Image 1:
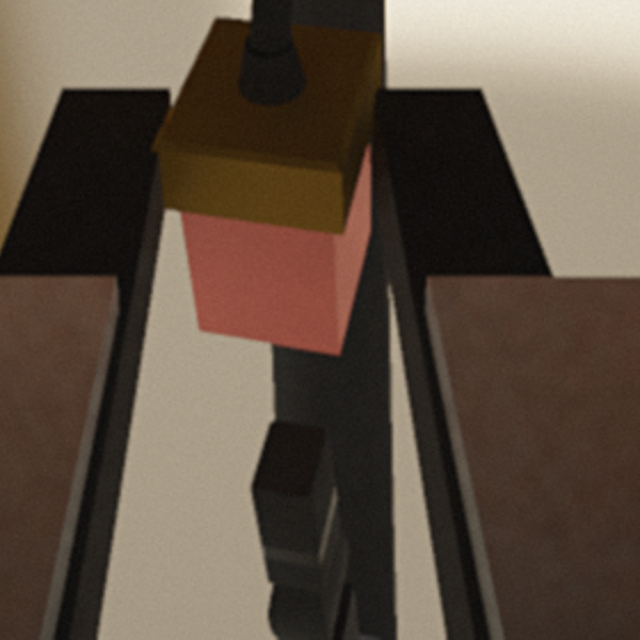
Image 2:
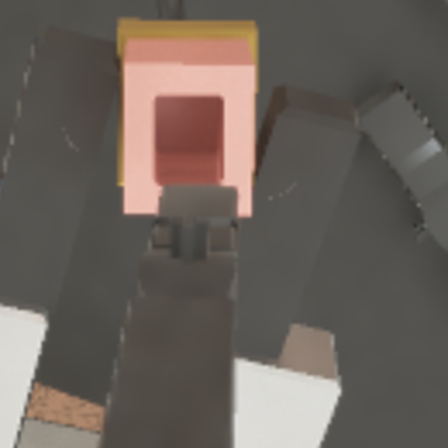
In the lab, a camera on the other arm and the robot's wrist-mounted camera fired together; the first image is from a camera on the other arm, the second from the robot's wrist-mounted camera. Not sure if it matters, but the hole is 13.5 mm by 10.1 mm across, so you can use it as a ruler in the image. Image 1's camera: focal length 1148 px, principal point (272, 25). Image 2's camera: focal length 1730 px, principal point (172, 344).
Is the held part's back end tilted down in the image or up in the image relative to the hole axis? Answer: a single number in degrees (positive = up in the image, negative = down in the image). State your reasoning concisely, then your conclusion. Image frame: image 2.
Leading end at (199, 233)
50 mm back along its center line: (181, 387)
If it were straight, that would be at (208, 368)
The difference has a component of 19.4 px down in the image
At about 9.71 px/mm, that's 19.4 / 9.71 = 2.0 mm
Its back end leans asin(2.0 / 50) = 2° that way, so its leading end points up in the image
Final answer: -2
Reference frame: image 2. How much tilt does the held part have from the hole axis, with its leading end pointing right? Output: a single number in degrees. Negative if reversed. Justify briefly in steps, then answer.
Leading end at (199, 233)
50 mm back along its center line: (181, 387)
If it were straight, that would be at (208, 368)
The difference has a component of 26.7 px left
At about 10.32 px/mm, that's 26.7 / 10.32 = 2.6 mm
Its back end leans asin(2.6 / 50) = 3° that way, so its leading end points right
Final answer: 3
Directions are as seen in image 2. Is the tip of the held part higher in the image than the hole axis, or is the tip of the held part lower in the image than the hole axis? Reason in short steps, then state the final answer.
Leading end at (199, 233), hole at (188, 140)
Gap along the axis ≈ 36.9 mm
Pushed straight in, it lands at (194, 167)
Its miss has a component of 26.6 px down in the image
Scale that way ≈ 6.83 px/mm
Offset = 26.6 / 6.83 = 3.9 mm
Final answer: Lower
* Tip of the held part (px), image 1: (289, 457)
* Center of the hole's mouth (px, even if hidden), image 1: (288, 277)
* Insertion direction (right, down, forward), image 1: [-0.06, -0.80, -0.60]
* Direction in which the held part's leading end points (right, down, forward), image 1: [-0.10, -0.82, -0.56]
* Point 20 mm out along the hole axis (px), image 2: (190, 172)
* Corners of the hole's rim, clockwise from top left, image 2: (153, 93), (224, 94), (223, 186), (153, 186)
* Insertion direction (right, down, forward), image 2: [0.00, -0.32, 0.95]
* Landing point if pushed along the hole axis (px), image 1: (274, 299)
